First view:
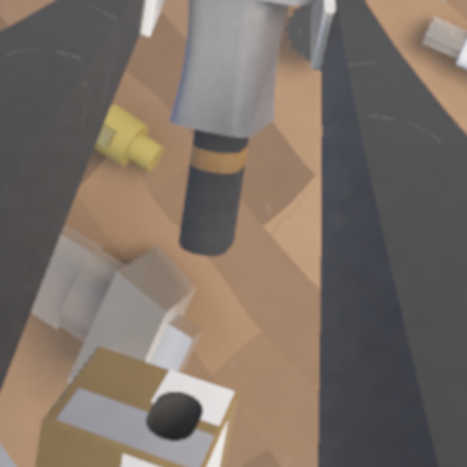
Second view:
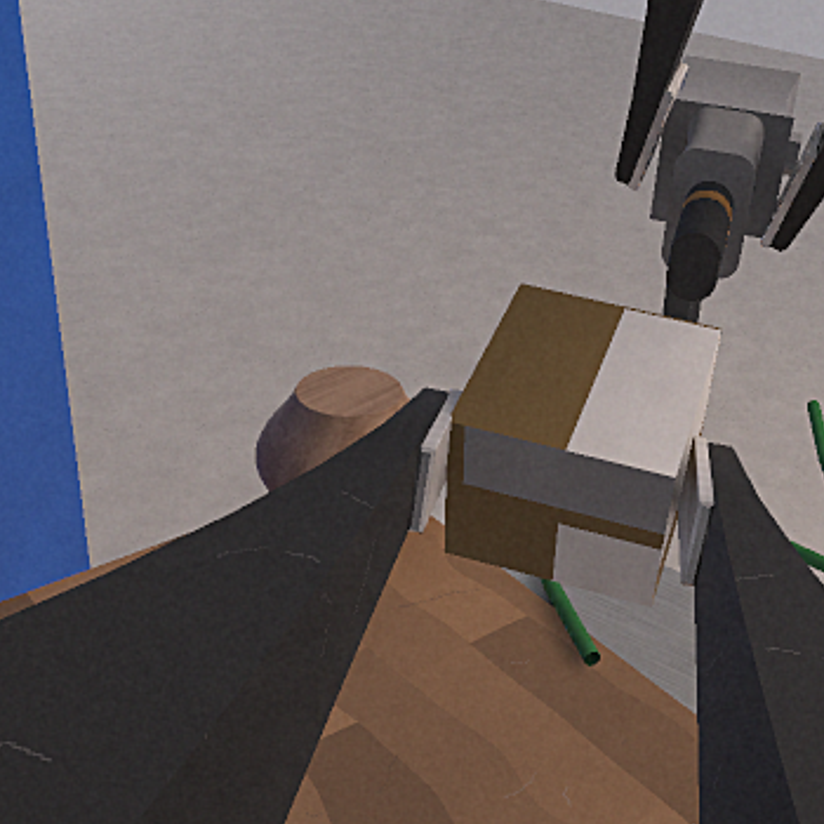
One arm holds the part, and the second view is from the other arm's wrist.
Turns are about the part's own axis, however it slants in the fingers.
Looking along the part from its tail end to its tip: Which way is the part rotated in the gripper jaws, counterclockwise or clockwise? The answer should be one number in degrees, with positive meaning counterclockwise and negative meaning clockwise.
-14

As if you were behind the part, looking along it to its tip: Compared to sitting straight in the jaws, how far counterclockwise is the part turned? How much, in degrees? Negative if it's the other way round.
-14

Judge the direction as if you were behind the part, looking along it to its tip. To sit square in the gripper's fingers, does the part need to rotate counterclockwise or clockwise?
Counterclockwise

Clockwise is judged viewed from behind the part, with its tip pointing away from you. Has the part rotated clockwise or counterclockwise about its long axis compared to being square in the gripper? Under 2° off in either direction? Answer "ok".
Clockwise
